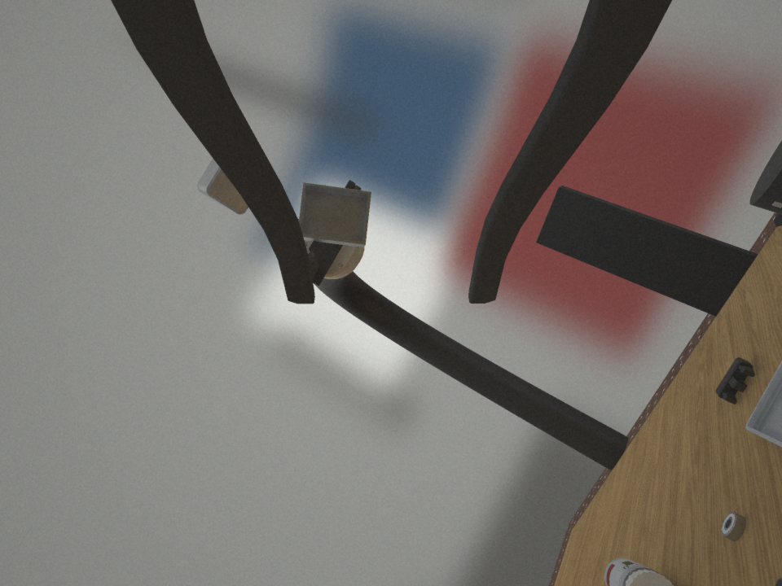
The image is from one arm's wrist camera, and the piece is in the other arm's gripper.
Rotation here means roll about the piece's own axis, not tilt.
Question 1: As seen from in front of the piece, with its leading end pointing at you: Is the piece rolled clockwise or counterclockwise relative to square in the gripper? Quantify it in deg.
counterclockwise, 24°
